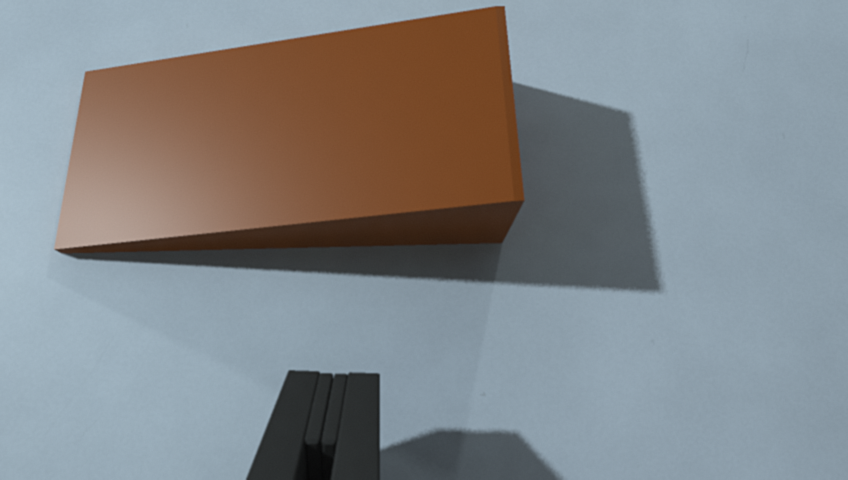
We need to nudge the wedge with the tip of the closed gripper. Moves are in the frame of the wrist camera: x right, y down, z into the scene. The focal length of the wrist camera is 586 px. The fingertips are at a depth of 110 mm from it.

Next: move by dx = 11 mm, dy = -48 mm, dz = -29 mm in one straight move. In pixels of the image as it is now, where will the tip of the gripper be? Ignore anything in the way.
[386, 132]

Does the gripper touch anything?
No

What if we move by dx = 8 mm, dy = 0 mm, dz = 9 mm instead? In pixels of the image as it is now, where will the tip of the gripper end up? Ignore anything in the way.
[381, 403]

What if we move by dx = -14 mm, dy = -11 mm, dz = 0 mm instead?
[258, 356]

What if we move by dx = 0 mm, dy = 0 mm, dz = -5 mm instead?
[330, 425]
